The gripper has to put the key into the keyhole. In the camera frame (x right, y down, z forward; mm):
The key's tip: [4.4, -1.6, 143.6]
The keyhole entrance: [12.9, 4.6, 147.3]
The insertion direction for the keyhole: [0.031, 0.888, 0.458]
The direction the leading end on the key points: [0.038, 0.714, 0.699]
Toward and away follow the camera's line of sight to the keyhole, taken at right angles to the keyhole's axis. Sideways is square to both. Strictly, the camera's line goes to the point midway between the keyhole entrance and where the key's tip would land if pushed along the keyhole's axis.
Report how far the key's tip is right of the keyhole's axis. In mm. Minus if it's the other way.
-8.3
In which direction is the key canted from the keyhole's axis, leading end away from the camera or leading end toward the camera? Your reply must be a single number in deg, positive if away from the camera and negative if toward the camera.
17
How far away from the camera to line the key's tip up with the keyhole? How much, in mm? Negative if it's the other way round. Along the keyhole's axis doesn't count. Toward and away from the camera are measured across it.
0.8
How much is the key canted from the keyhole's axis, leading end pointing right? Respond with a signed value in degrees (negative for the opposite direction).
0
